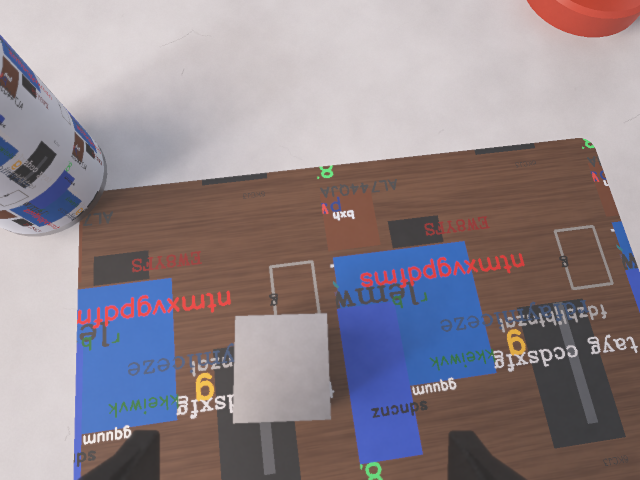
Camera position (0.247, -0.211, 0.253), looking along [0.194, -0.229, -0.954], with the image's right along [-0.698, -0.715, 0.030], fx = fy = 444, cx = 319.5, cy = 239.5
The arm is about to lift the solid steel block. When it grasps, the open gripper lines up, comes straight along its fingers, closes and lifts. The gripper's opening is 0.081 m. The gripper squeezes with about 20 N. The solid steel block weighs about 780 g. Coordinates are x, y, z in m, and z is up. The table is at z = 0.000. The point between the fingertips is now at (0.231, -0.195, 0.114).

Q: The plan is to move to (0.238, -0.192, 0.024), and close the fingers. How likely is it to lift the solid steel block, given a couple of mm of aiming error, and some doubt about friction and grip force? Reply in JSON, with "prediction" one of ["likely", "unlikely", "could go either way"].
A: {"prediction": "could go either way"}
